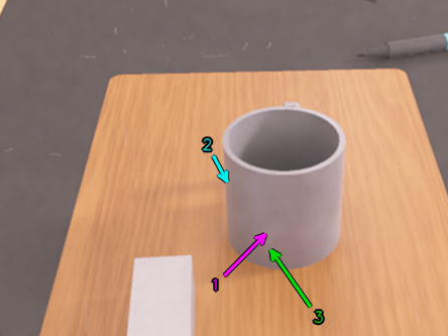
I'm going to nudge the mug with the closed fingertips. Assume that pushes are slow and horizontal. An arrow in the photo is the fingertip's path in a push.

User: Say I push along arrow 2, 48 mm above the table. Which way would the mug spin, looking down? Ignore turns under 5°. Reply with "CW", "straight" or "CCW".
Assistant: CCW
